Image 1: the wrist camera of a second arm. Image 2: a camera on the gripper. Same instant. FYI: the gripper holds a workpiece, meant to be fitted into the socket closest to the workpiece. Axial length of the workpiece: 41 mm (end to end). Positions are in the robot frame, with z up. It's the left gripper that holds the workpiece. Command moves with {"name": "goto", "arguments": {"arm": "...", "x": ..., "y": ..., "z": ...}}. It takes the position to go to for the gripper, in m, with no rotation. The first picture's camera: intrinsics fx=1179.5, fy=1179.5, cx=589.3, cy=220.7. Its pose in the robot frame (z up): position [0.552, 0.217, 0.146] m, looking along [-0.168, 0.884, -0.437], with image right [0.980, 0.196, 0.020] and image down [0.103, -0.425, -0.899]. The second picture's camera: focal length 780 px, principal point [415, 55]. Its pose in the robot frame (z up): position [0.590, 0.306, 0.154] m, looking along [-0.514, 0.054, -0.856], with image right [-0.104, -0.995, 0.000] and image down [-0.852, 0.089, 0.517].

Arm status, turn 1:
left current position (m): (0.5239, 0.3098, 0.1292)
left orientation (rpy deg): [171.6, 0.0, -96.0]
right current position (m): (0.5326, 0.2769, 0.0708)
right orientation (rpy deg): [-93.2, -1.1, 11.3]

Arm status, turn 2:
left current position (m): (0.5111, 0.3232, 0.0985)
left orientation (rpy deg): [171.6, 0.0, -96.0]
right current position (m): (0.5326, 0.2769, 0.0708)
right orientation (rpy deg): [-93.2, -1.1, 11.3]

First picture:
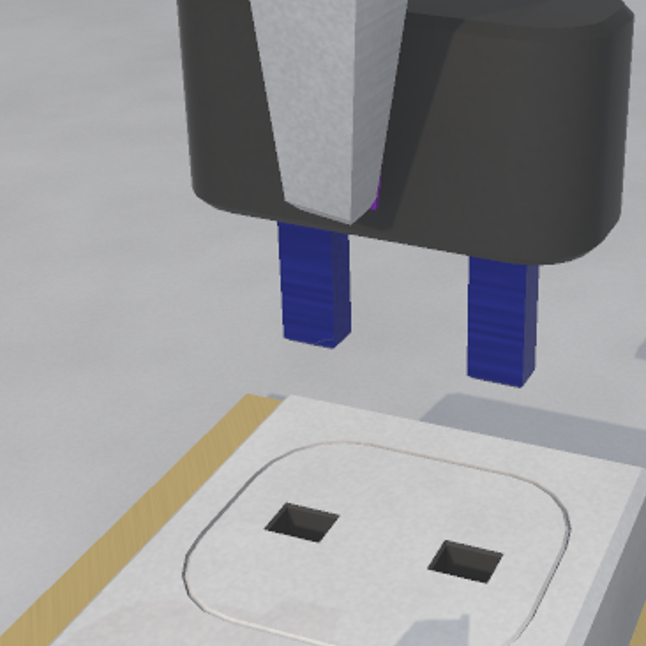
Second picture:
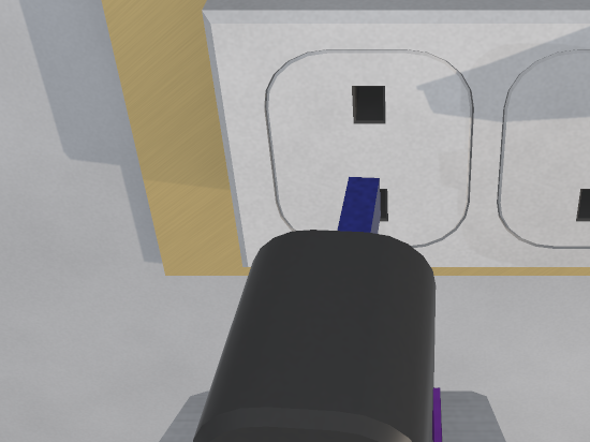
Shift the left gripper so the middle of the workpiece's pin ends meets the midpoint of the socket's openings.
{"name": "goto", "arguments": {"arm": "left", "x": 0.5059, "y": 0.3249, "z": 0.0702}}

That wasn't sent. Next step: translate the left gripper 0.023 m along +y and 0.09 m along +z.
{"name": "goto", "arguments": {"arm": "left", "x": 0.5111, "y": 0.3462, "z": 0.1885}}
